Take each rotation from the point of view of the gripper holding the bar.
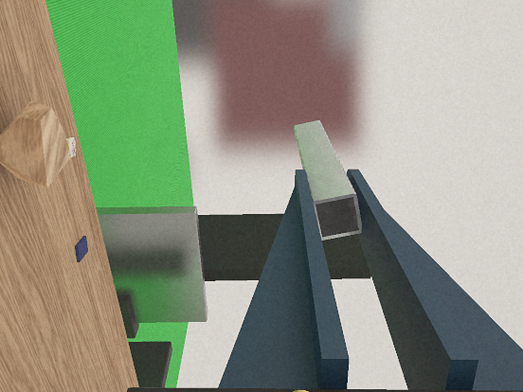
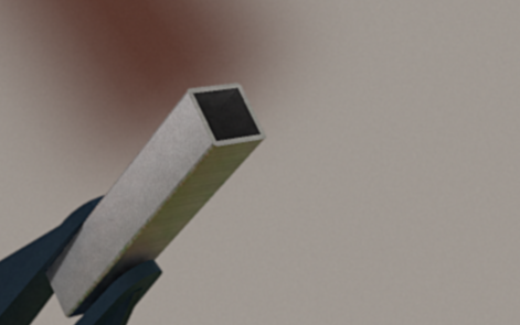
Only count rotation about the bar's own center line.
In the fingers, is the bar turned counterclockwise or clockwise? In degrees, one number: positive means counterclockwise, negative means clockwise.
12
